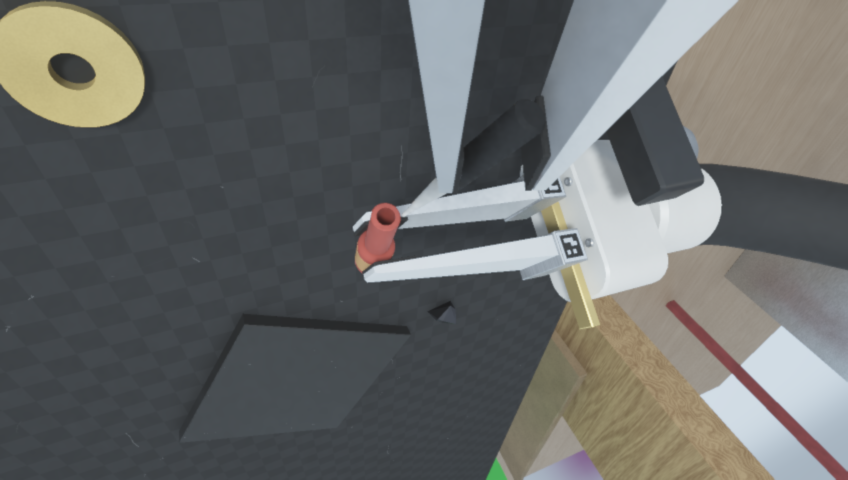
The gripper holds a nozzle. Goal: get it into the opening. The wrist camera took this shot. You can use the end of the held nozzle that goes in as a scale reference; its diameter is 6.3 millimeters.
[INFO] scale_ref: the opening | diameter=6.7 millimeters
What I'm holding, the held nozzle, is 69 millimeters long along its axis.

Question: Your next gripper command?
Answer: Swing the nozzle's back end 15.1° left and 6.0° closer to the camera, pivoting on its tip. Shift the nozzle 5.5 mm left and 2.4 mm closer to the camera. Then guide it straight in.
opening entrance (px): (385, 216)
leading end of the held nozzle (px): (403, 214)
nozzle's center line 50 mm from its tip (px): (484, 151)
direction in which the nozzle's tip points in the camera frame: [-0.46, 0.29, 0.84]
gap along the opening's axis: 1.3 mm
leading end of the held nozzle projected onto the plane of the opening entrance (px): (402, 216)
